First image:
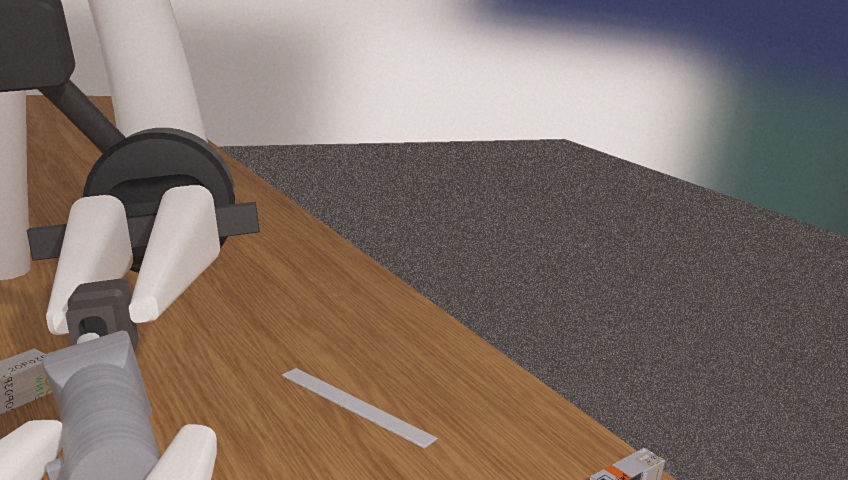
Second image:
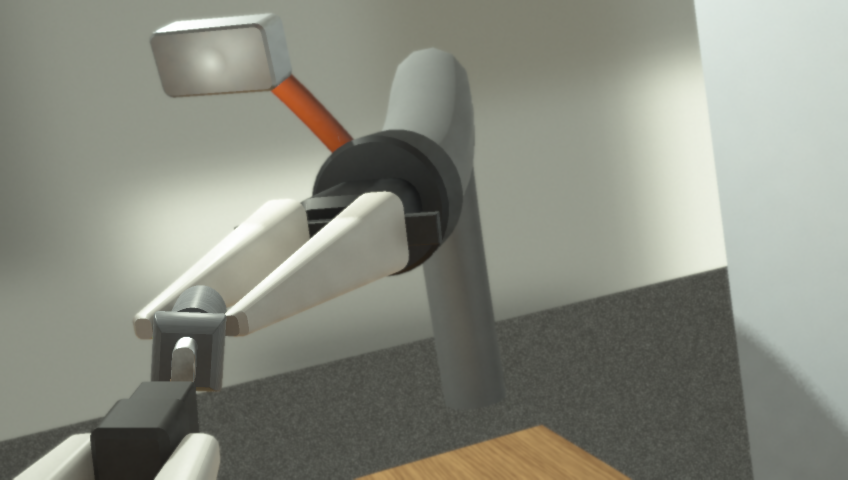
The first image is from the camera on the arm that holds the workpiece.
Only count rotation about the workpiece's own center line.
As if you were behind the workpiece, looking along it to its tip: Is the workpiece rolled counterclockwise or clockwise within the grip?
Counterclockwise
